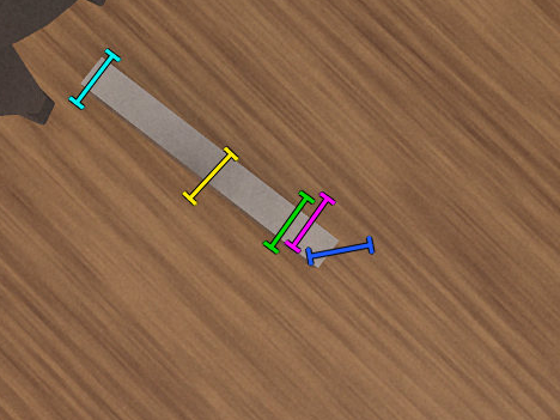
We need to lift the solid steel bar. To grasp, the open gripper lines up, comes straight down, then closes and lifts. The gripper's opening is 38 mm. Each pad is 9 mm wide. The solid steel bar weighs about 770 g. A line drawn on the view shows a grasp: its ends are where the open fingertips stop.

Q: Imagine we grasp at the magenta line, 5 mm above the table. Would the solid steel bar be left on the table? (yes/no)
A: yes
